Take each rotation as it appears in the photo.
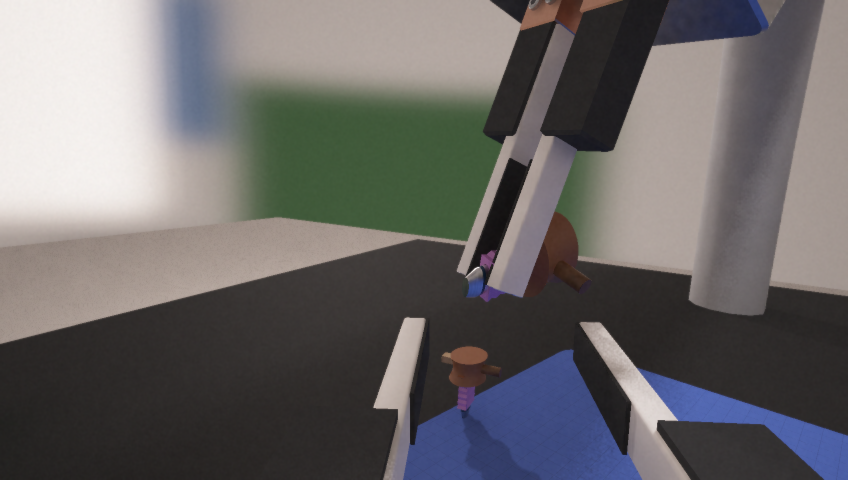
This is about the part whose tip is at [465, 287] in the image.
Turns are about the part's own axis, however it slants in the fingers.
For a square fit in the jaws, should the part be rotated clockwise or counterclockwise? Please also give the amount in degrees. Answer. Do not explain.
22 deg counterclockwise
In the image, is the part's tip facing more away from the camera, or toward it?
toward
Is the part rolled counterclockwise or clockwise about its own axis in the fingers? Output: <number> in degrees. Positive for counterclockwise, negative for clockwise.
-22
